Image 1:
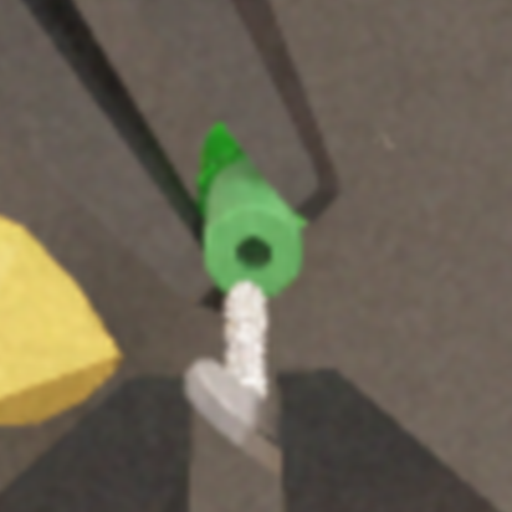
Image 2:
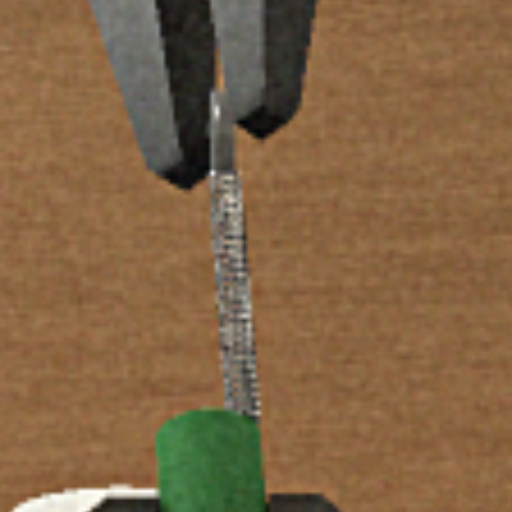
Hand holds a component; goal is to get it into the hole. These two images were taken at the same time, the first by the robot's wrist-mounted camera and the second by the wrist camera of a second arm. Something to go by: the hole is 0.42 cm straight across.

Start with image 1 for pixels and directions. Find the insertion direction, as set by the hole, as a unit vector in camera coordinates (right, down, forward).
[-0.04, -0.35, 0.94]

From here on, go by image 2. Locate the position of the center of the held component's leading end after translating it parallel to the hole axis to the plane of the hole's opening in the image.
(245, 442)

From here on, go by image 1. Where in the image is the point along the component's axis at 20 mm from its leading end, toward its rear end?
(246, 356)

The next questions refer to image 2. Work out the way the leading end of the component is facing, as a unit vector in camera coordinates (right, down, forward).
[0.08, 0.90, -0.42]

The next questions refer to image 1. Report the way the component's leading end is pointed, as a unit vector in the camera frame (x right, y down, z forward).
[-0.04, -0.35, 0.94]

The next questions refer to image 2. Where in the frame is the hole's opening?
(207, 433)

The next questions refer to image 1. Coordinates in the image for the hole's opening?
(253, 254)

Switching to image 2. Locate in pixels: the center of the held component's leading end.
(243, 424)

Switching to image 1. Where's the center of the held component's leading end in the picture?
(245, 299)

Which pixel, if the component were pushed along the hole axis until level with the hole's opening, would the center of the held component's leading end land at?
(245, 293)

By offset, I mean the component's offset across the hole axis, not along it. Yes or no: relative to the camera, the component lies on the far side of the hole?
Yes

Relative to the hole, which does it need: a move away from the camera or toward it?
toward

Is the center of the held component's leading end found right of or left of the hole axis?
Left

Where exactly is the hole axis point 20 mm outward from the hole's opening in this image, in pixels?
(254, 305)

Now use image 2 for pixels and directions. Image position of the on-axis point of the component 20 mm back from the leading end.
(231, 270)

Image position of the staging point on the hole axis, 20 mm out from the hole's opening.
(197, 276)

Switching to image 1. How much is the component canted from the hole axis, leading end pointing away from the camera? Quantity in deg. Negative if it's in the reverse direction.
0
